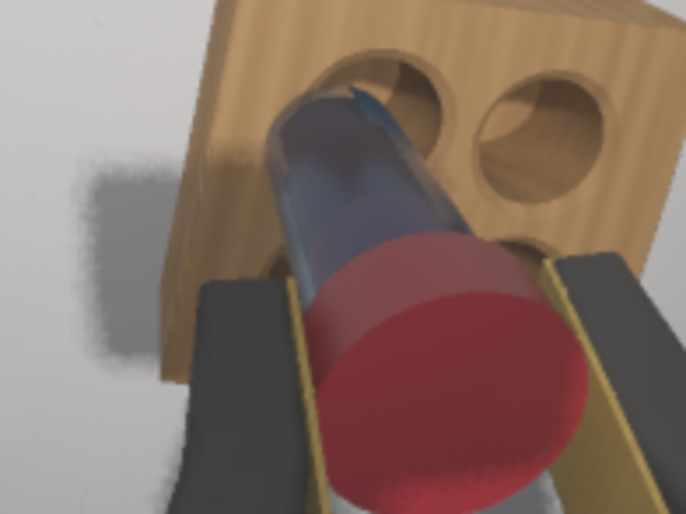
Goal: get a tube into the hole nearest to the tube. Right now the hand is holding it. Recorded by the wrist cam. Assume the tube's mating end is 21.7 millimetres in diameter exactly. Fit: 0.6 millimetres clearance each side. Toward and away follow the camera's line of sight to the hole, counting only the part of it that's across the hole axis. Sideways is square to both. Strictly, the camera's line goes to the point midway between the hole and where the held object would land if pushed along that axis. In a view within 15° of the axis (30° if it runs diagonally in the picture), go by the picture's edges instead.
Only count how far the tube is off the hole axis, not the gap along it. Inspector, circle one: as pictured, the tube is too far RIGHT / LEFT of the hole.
Left

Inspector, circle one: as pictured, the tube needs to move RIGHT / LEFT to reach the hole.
Right

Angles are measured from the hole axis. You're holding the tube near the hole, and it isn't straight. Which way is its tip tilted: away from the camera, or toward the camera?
away

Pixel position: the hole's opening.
(376, 128)

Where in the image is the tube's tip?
(331, 147)

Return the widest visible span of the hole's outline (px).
144

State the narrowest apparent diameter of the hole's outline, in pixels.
128

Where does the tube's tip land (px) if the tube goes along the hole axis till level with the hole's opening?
(331, 146)

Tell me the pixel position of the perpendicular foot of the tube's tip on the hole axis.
(377, 130)

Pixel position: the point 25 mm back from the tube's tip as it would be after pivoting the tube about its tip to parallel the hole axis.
(360, 214)
